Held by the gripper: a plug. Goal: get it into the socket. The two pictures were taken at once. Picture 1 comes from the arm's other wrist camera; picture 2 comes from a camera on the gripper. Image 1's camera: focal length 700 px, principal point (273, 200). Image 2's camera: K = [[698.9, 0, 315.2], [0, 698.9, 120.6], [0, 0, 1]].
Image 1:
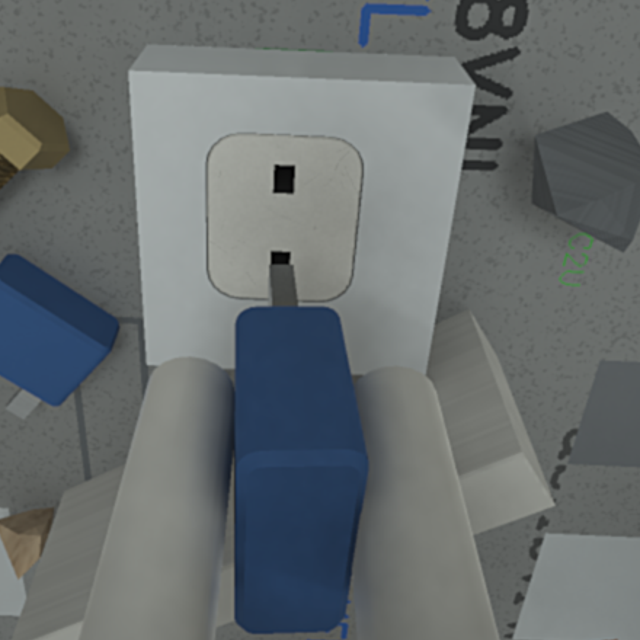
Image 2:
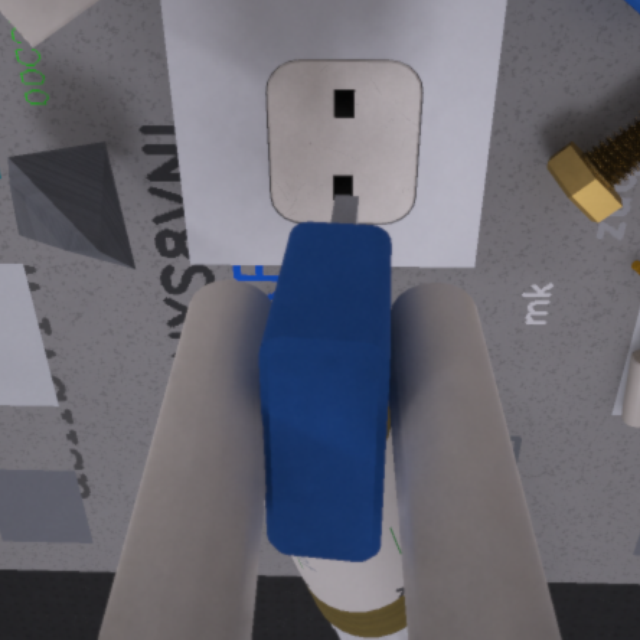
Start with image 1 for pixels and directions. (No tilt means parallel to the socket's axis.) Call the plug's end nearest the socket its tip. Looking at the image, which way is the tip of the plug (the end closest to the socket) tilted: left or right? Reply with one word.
left

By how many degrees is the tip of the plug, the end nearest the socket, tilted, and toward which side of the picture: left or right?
4.5° to the left

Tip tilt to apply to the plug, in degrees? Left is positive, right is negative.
-4.5°

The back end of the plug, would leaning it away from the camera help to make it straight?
No

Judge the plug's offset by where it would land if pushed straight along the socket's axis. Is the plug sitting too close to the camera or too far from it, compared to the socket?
Too close

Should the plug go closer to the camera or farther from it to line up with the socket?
Farther
